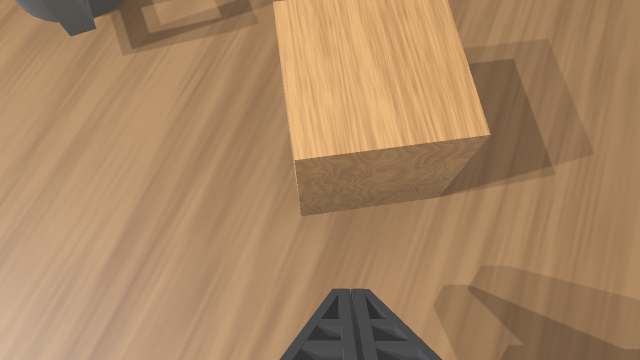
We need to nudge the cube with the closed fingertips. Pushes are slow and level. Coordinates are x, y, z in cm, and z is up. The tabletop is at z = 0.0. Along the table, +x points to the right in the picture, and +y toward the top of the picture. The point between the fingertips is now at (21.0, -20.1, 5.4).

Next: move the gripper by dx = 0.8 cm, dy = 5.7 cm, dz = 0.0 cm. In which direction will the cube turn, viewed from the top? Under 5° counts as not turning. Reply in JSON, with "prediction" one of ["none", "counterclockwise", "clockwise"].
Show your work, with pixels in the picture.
The push goes from (350, 302) to (370, 128).
In the picture, it goes mostly up.
The center of mass is at (365, 110). Projected to the push's height, it's at (372, 77).
The push's line passes through the center of mass.
Pushing up, through the center of mass, slides it with almost no turn.
Answer: {"prediction": "none"}
